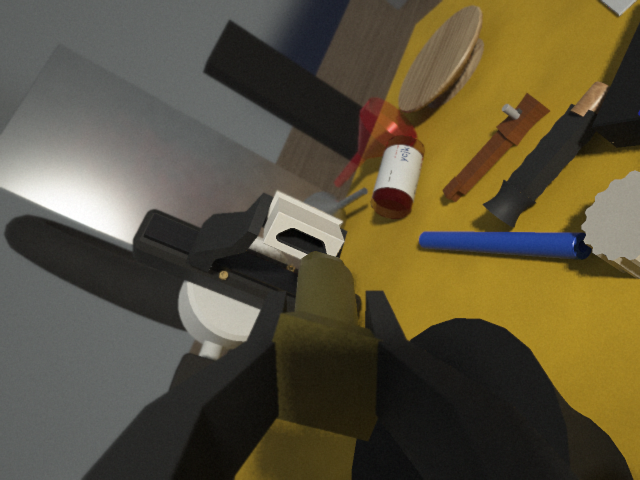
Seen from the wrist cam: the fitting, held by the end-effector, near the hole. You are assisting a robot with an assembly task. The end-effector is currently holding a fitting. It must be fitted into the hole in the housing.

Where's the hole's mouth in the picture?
[304, 242]

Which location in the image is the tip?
[325, 258]

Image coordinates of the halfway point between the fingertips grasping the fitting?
[326, 322]

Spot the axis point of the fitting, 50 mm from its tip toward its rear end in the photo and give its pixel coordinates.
[326, 326]

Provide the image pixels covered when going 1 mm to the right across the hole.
2.6

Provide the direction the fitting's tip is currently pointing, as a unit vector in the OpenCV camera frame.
[0.01, -0.33, 0.95]

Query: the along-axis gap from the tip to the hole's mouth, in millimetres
5 mm

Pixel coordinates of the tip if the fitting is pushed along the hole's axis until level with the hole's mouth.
[324, 253]

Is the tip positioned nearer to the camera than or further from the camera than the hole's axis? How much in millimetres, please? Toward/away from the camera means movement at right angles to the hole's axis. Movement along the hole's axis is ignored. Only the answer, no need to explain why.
Further, 6 mm

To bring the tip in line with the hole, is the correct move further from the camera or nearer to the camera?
Nearer

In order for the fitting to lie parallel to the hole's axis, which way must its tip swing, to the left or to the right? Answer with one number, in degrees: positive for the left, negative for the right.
5

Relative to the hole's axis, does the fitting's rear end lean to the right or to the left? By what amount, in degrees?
Left, 5°

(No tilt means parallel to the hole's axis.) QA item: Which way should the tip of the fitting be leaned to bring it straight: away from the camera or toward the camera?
The tip should be leaned 4° toward the camera.

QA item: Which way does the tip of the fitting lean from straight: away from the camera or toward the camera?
The tip leans 4° away from the camera.

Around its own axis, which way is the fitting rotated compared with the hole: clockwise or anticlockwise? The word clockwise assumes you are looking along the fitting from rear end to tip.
Anticlockwise

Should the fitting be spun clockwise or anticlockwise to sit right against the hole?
clockwise

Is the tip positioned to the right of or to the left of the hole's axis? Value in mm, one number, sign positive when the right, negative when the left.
7
